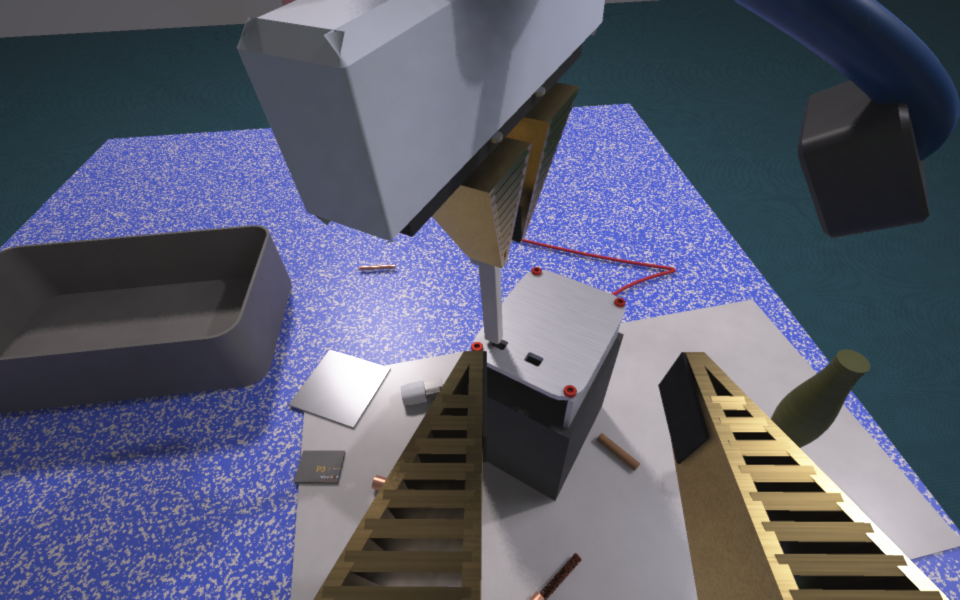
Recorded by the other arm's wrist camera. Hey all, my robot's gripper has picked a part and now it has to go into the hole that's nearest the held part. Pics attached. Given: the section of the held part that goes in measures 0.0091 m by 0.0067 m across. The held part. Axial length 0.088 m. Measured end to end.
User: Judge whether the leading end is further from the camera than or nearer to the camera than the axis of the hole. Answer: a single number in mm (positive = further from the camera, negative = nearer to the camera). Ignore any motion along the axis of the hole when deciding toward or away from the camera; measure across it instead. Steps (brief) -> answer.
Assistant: Leading end at [493, 337], hole at [498, 343]
Gap along the axis ≈ 2.9 mm
Pushed straight in, it lands at [493, 340]
Its miss has a component of 2.4 px further from the camera
Scale that way ≈ 1.37 px/mm
Offset = 2.4 / 1.37 = 1.8 mm
So: +1.8

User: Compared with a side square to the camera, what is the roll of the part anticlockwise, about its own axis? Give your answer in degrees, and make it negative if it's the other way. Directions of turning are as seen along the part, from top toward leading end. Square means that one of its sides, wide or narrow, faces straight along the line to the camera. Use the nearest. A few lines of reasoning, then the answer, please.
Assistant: Across its leading end, its midline runs from [486, 334] to [501, 340]
Square to the camera, that would run from [485, 338] to [501, 337]
So it's rolled about 30° clockwise
So: -30

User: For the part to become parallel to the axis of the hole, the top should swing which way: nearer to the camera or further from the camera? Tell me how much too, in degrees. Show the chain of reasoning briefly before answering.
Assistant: Leading end at [493, 337]
50 mm back along its center line: [490, 276]
If it were straight, that would be at [493, 272]
The difference has a component of 3.4 px nearer to the camera
At about 1.39 px/mm, that's 3.4 / 1.39 = 2.4 mm
Its top leans asin(2.4 / 50) = 3° that way, so its leading end points further from the camera
So: further, 3°
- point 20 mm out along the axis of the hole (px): [498, 319]
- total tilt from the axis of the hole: 3°
